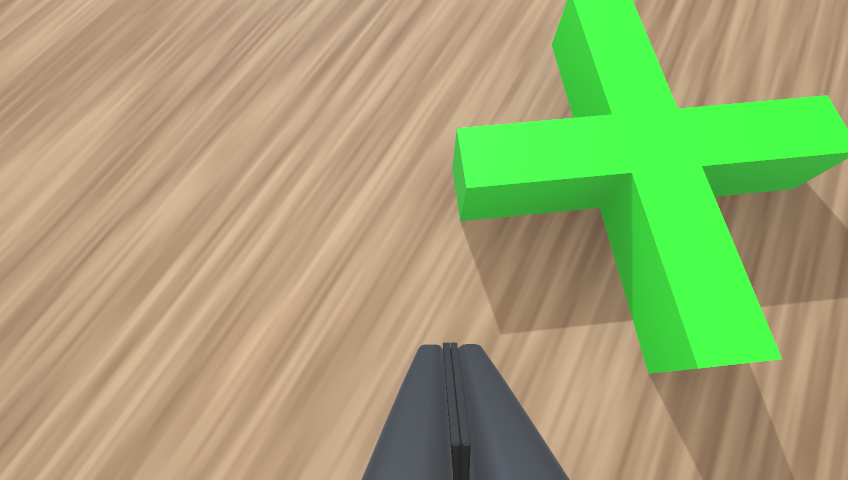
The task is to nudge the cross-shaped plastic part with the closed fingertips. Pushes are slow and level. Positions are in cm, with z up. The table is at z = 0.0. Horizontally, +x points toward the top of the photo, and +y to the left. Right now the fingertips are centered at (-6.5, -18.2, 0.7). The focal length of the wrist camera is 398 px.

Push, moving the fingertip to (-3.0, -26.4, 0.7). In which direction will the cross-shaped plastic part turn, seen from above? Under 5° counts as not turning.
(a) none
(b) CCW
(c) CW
b

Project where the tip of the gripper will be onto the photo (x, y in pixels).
(728, 240)

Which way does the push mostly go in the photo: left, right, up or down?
right
